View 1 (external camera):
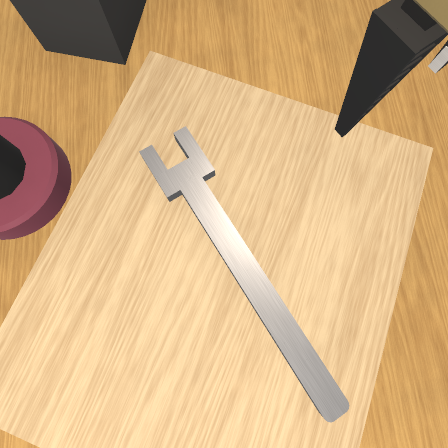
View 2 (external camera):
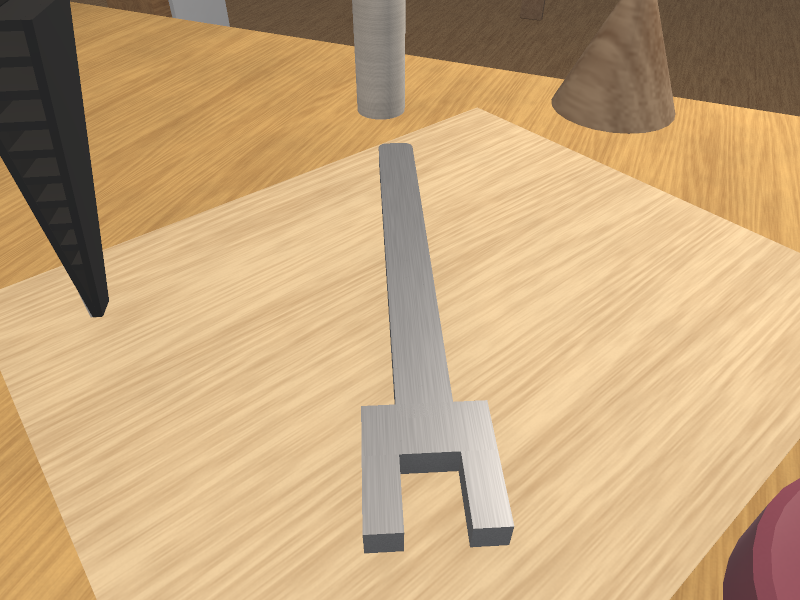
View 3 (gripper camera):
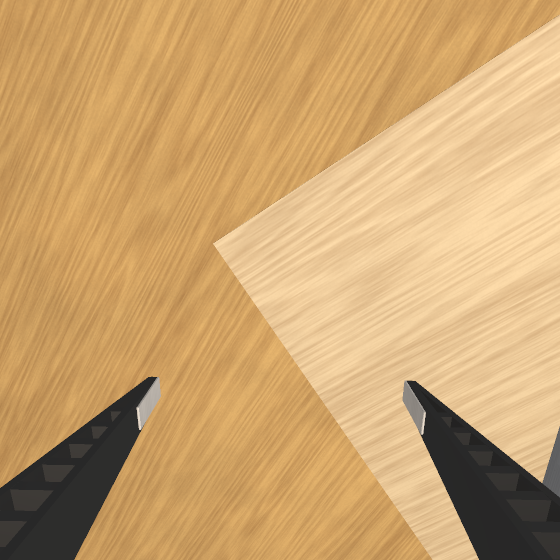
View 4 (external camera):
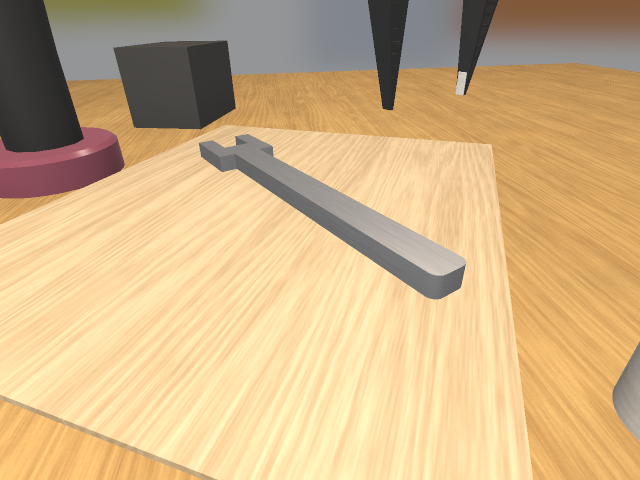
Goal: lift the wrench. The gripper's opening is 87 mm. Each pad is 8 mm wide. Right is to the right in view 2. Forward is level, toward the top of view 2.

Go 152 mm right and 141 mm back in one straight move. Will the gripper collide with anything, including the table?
No.
